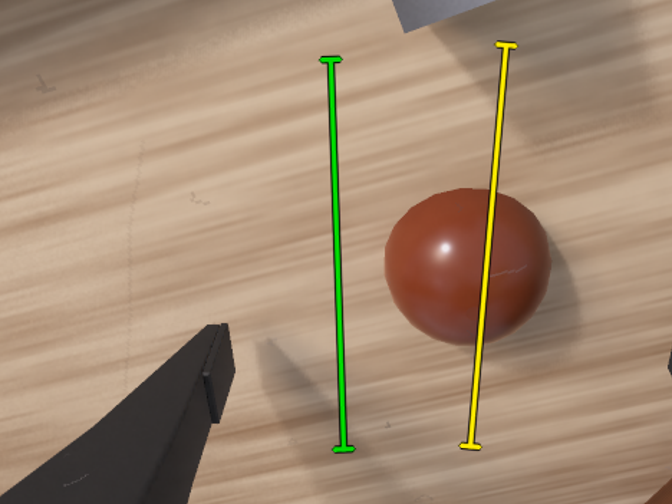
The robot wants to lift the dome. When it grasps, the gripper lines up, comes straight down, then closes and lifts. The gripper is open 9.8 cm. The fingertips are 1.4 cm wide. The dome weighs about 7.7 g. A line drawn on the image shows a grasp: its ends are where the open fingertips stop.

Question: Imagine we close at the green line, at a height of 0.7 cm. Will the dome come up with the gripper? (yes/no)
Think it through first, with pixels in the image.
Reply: Open fingertips: (343, 449) and (330, 59)
Way in: clear.
Between the pads: nothing. They close 0.4 cm to the side of it.
Answer: no
